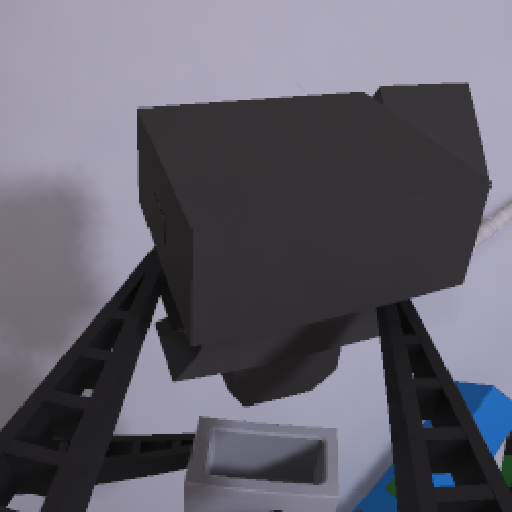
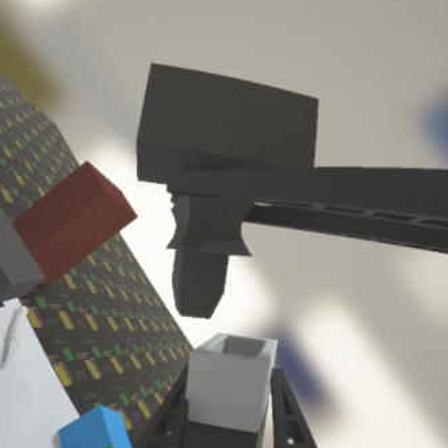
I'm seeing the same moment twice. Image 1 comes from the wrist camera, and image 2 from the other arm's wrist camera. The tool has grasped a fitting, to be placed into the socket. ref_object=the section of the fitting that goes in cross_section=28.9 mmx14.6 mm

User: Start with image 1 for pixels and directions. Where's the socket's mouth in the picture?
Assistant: [265, 455]

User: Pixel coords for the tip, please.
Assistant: [272, 386]

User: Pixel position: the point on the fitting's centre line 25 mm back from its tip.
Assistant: [281, 318]

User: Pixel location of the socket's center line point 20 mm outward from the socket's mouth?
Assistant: [273, 406]

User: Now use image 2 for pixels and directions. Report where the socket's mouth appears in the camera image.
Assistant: [239, 344]

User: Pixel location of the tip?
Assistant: [191, 313]

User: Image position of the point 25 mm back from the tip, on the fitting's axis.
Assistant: [201, 240]

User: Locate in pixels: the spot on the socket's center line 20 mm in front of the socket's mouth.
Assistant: [246, 285]

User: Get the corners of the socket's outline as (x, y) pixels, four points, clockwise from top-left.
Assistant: [207, 350], [226, 335], [265, 340], [256, 357]

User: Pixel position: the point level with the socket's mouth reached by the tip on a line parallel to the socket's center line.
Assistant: [189, 337]

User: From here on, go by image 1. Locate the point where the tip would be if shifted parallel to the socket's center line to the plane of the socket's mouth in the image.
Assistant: [269, 406]

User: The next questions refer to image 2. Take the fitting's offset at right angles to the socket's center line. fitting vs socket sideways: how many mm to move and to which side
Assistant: 17.2 mm, right

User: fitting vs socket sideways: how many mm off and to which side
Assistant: 17.2 mm, left

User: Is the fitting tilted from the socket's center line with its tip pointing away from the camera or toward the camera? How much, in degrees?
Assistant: 0 deg

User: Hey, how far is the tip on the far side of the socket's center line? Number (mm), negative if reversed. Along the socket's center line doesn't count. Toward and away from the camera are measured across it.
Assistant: 3.4

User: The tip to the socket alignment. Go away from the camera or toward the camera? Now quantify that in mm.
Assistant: Toward, 3.4 mm

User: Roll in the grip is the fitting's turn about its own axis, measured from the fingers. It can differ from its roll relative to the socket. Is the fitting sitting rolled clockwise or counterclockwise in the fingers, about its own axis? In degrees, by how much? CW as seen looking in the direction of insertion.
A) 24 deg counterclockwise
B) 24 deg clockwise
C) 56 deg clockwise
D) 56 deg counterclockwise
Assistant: A

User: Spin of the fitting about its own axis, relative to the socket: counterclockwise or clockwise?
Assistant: Counterclockwise

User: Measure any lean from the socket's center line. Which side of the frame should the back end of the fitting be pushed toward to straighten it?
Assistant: Left

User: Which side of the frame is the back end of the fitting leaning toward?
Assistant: Right
